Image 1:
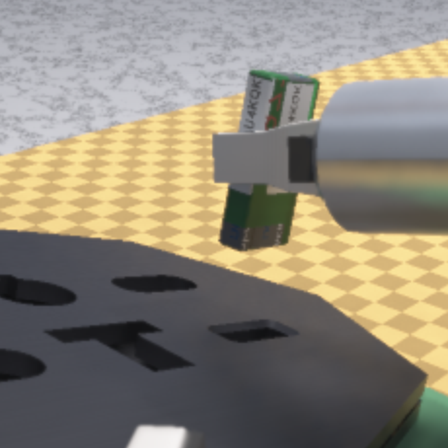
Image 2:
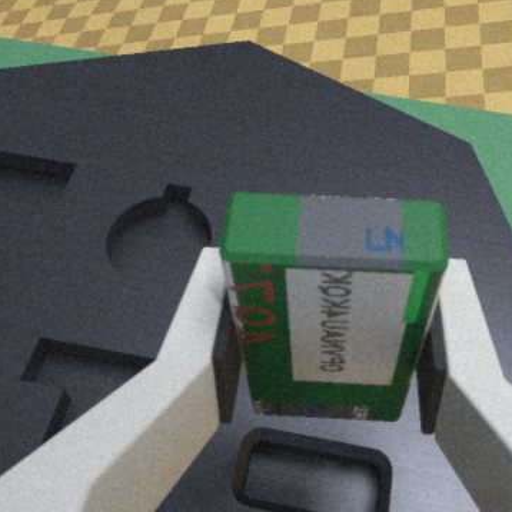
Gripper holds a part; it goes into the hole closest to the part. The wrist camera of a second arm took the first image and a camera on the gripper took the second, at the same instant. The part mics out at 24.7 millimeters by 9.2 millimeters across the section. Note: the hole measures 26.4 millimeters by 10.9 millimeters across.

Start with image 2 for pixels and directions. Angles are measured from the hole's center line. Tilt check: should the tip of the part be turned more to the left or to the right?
left
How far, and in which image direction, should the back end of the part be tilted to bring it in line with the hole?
2° to the right
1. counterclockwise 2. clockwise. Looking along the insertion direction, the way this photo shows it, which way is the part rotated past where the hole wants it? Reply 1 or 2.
1
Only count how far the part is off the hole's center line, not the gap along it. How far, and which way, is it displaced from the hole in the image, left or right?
1 mm right
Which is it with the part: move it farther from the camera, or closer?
Move it closer to the camera, 7 mm.
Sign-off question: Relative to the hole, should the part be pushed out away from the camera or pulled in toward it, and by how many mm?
In toward the camera, 7 mm
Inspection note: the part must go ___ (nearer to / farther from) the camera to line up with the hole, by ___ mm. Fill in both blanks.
Nearer to, 7 mm
